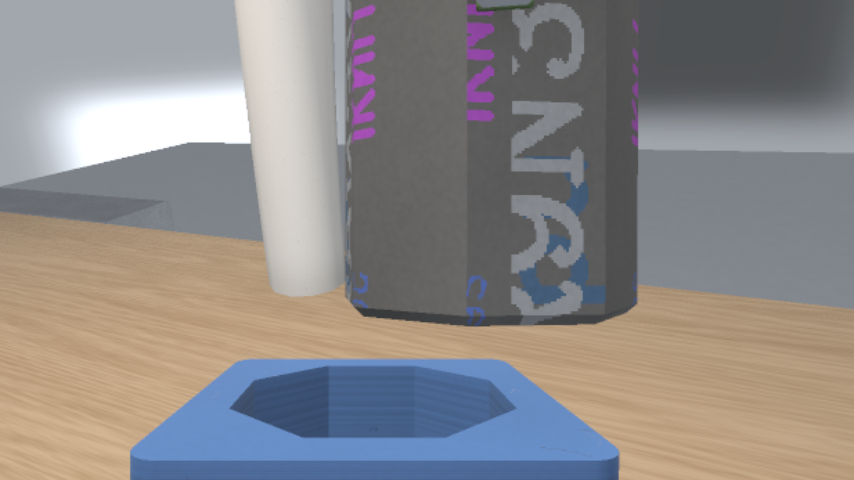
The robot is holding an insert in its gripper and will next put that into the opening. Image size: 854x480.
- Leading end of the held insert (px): (480, 309)
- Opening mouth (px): (372, 392)
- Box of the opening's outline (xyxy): [234, 365, 511, 437]
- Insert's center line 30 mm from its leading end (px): (480, 87)
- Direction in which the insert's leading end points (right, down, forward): [0.00, 1.00, 0.01]
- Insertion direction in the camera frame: [0.00, 1.00, 0.01]
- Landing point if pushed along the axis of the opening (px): (480, 395)
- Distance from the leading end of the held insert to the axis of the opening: 15 mm
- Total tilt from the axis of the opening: 0.0 deg
